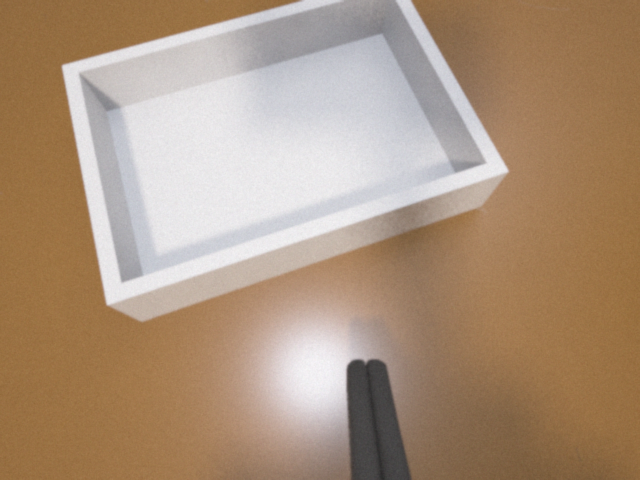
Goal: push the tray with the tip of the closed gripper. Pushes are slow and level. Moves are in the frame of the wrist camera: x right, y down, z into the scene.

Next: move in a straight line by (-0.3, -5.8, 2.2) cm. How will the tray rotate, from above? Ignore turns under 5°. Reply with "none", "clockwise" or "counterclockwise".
counterclockwise
